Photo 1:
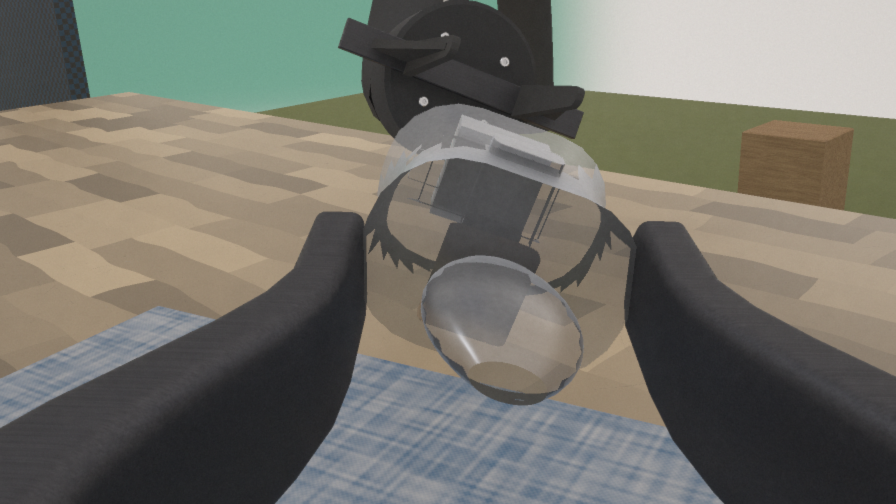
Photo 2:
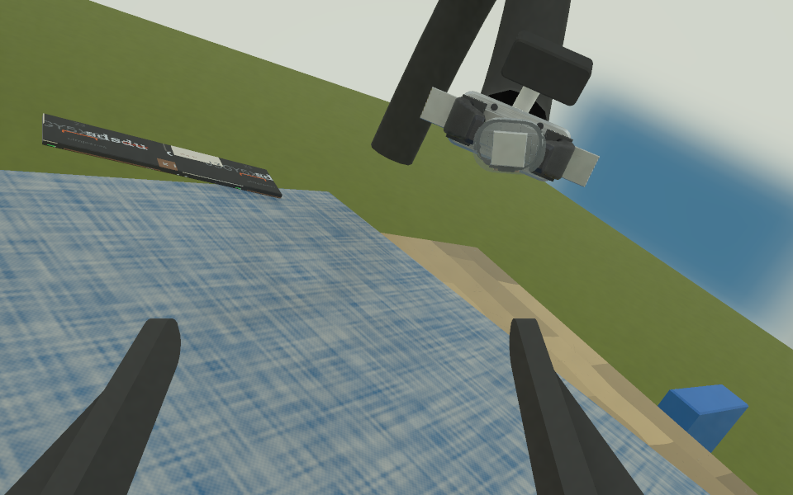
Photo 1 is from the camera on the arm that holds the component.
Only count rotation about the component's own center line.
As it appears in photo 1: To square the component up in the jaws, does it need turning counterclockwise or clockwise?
Counterclockwise
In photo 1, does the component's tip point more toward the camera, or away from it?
Away
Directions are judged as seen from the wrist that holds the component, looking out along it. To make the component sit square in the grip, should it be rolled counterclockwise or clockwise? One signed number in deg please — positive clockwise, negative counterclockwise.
-18
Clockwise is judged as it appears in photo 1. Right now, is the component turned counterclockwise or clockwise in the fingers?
Clockwise
